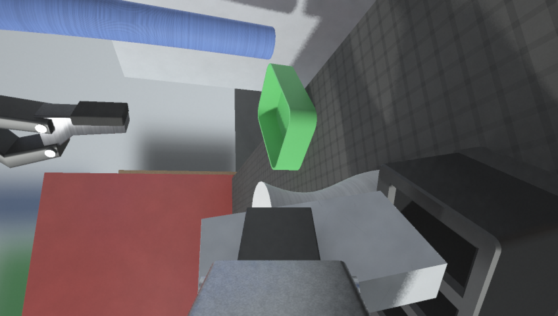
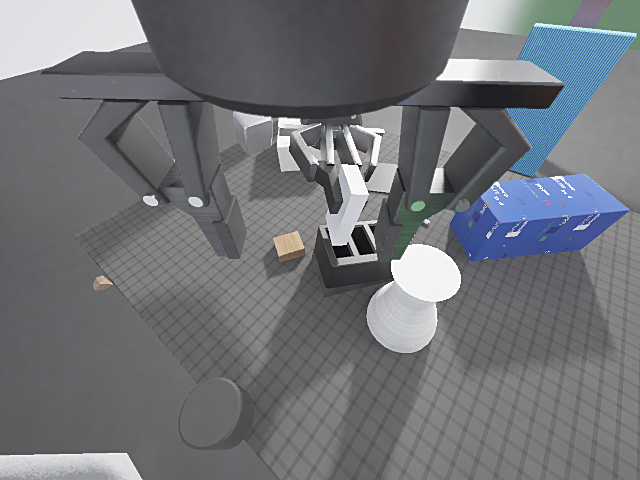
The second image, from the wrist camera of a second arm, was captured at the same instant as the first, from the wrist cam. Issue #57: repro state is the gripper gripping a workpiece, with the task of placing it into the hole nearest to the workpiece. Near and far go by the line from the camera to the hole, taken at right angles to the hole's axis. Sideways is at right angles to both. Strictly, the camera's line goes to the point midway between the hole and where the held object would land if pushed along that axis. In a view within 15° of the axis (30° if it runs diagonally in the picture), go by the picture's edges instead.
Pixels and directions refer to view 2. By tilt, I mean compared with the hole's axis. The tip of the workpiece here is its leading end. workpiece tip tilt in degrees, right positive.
-4

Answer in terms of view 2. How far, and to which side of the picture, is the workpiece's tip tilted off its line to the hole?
4° to the left

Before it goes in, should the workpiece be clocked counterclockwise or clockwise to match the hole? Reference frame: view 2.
counterclockwise

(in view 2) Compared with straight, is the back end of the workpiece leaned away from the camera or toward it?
Toward the camera

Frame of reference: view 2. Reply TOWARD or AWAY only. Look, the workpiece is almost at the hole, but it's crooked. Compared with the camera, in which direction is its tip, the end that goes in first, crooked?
AWAY

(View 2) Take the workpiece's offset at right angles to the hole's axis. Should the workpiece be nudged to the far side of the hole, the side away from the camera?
No

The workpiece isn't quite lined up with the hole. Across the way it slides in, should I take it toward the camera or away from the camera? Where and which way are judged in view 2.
toward

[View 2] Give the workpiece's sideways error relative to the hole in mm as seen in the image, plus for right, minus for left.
-6.4 mm

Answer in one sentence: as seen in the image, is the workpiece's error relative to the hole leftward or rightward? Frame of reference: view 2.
Its error is leftward.
